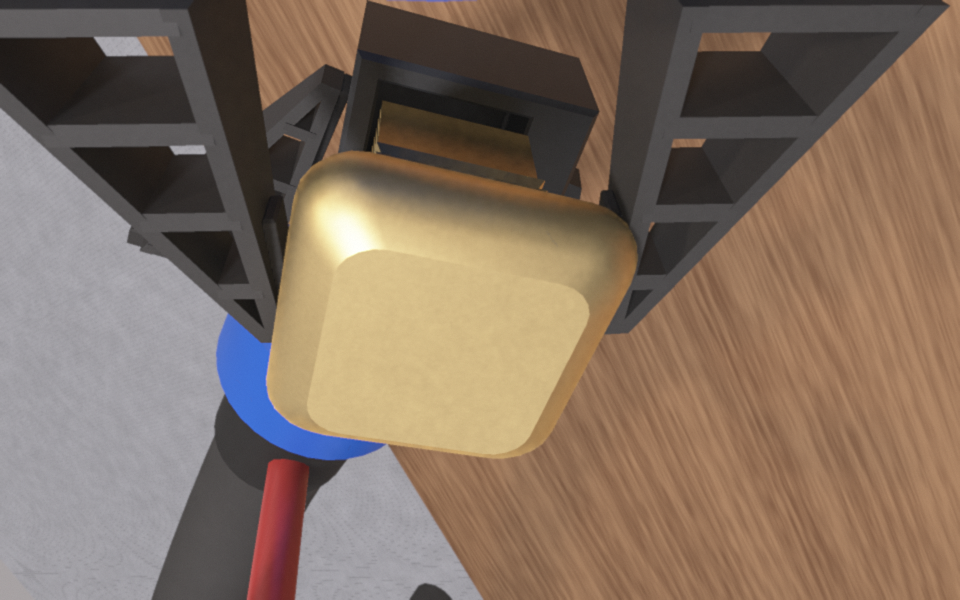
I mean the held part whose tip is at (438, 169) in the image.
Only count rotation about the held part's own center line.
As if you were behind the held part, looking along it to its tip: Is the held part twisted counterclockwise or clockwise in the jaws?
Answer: Clockwise
